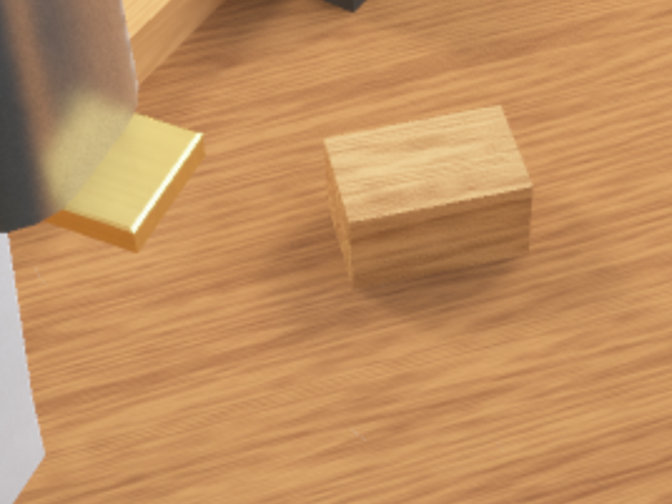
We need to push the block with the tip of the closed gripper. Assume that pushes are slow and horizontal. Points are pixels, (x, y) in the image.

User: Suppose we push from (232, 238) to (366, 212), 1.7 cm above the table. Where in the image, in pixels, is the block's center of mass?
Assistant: (426, 196)

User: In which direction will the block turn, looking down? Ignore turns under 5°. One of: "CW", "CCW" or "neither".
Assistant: neither
